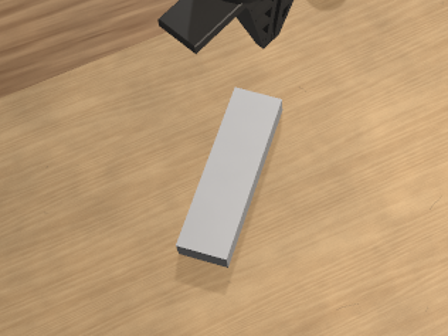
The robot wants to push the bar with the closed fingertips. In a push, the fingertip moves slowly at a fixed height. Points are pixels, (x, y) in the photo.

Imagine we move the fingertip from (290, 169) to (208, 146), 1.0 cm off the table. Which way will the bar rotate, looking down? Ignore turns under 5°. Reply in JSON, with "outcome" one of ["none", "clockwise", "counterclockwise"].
{"outcome": "counterclockwise"}
